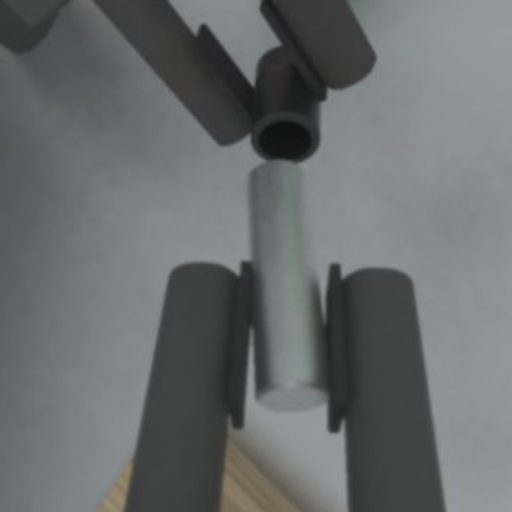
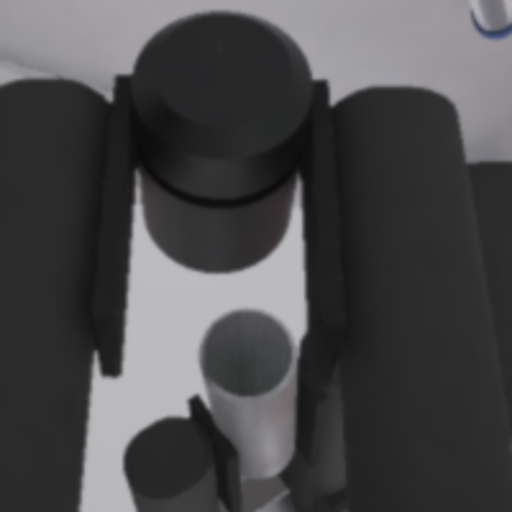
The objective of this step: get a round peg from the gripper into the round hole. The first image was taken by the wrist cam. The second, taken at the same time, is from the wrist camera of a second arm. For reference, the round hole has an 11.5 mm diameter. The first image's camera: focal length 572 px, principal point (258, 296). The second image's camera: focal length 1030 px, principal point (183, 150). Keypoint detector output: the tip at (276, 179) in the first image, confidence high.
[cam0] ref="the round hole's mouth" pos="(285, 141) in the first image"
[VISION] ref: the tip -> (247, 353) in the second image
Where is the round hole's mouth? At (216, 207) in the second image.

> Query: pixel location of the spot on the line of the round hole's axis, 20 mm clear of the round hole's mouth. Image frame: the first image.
(282, 214)
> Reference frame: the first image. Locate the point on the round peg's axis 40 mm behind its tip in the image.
(292, 383)
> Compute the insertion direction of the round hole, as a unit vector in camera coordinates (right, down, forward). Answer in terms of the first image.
[0.05, -0.85, 0.52]
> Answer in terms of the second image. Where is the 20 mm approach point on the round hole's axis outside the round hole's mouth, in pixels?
(213, 288)
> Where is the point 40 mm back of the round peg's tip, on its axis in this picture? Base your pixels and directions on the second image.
(256, 436)
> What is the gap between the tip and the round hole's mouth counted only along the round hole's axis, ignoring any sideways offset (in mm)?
19.3 mm
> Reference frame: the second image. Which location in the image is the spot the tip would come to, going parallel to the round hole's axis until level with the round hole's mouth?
(256, 283)
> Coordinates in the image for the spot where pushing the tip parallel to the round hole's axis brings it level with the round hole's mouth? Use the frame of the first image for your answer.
(280, 107)
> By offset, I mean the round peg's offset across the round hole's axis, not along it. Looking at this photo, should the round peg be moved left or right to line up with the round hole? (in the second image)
It should be moved left.
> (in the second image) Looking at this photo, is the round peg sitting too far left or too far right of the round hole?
It's sitting too far right.
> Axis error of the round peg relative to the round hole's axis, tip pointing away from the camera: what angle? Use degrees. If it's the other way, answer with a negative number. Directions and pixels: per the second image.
-3
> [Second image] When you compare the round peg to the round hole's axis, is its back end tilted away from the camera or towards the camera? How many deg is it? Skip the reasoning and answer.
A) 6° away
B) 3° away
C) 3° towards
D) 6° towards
B
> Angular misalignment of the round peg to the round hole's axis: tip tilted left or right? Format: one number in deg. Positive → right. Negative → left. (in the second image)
-4
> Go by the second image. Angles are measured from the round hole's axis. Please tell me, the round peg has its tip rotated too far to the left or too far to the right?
Too far to the left.
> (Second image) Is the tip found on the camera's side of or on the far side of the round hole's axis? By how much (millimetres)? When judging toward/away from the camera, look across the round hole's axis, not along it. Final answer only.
camera's side, 7.9 mm
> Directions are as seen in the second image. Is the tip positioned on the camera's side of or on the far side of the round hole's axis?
camera's side
